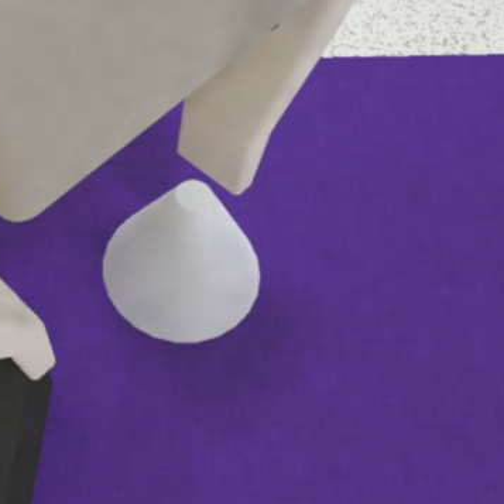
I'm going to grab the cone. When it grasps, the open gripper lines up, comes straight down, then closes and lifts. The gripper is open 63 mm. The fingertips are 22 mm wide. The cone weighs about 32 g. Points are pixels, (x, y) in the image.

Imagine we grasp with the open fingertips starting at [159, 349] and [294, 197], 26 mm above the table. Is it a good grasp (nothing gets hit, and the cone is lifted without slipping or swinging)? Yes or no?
No
